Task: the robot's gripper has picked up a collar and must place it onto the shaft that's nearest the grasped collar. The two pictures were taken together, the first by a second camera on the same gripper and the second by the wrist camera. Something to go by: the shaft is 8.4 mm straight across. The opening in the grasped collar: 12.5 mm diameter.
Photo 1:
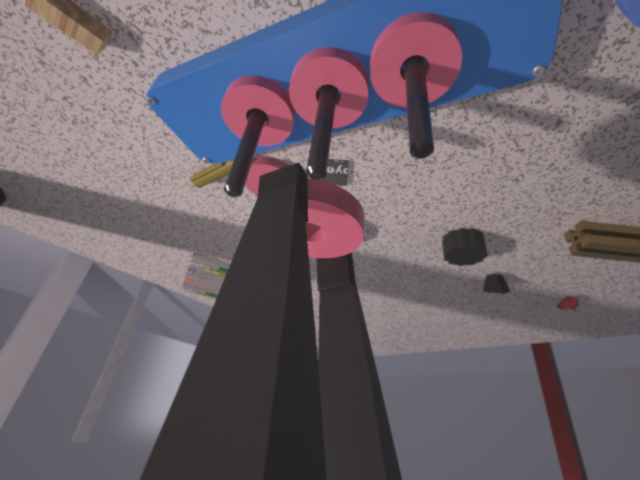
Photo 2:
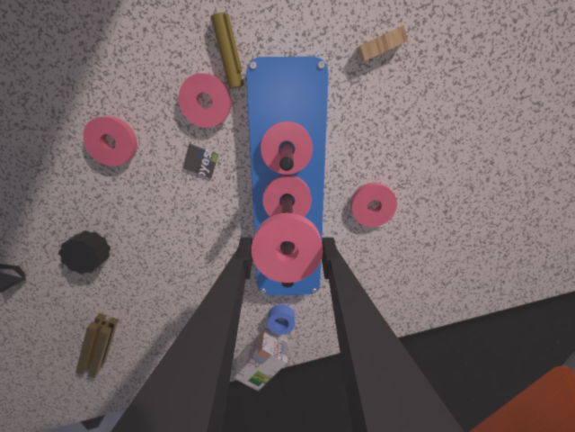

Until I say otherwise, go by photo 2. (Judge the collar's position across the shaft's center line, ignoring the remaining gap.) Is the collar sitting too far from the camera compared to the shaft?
Yes
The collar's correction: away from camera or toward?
Toward the camera.
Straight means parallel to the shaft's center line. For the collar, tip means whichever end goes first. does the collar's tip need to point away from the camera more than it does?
no
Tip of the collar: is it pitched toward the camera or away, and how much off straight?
Away, 2°
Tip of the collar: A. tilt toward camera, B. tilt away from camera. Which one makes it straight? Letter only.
A
